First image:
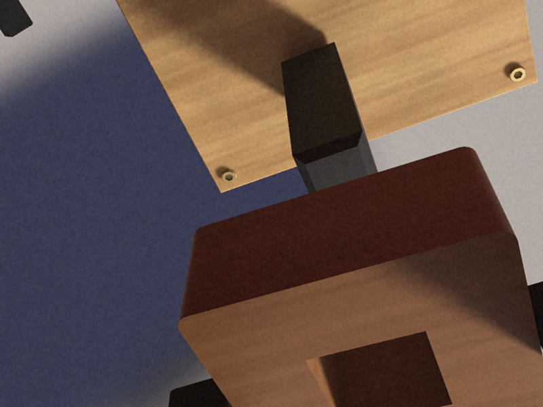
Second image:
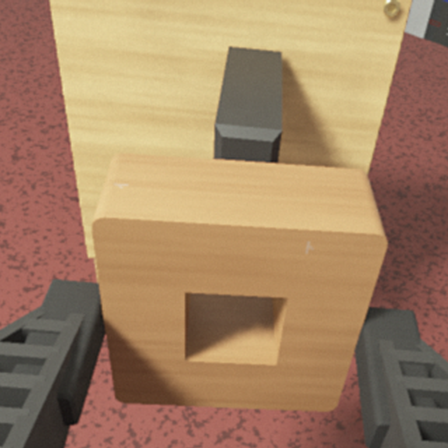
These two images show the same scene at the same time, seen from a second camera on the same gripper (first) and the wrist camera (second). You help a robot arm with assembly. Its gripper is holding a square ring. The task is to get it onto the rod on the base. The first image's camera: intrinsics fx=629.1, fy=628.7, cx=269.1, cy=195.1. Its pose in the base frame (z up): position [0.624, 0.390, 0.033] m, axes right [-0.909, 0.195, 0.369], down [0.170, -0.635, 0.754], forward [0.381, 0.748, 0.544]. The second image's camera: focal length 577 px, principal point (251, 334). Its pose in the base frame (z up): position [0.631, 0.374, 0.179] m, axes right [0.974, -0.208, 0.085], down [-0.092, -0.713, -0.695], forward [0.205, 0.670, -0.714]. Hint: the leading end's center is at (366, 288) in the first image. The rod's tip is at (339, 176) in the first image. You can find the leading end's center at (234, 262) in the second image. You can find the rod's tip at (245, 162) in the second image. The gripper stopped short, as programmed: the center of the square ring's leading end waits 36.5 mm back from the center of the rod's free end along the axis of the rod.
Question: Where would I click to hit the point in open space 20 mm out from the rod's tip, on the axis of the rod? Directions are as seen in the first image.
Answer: (352, 234)
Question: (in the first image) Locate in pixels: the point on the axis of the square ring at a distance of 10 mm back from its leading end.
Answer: (373, 334)
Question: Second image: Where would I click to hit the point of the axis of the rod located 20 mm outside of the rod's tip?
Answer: (241, 208)
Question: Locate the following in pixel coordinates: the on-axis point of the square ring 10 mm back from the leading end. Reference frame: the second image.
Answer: (234, 296)
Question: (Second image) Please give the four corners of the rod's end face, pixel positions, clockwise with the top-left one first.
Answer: (222, 136), (272, 141), (267, 186), (219, 181)
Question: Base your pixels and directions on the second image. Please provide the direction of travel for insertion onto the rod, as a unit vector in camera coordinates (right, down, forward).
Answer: [0.04, -0.71, 0.70]
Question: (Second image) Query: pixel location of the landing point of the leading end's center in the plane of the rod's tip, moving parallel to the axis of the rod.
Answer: (243, 168)
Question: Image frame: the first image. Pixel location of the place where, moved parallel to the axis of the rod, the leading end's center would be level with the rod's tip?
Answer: (339, 170)
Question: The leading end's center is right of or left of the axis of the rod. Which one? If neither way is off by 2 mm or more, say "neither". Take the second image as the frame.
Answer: neither
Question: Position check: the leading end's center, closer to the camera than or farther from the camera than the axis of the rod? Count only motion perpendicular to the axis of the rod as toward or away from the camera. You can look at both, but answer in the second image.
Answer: Farther
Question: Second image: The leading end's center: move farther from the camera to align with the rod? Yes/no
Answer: No
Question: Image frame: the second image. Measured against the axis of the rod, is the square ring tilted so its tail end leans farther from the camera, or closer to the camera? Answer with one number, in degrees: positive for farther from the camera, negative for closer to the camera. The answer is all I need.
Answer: 0
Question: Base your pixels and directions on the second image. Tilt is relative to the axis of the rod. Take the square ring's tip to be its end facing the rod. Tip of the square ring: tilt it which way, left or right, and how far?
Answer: 3° to the right
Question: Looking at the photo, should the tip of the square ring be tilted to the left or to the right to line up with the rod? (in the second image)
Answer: To the right.
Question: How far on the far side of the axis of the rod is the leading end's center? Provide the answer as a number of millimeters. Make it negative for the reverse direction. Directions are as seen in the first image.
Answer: -2
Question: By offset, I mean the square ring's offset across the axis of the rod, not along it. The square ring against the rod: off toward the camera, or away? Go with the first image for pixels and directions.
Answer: toward the camera
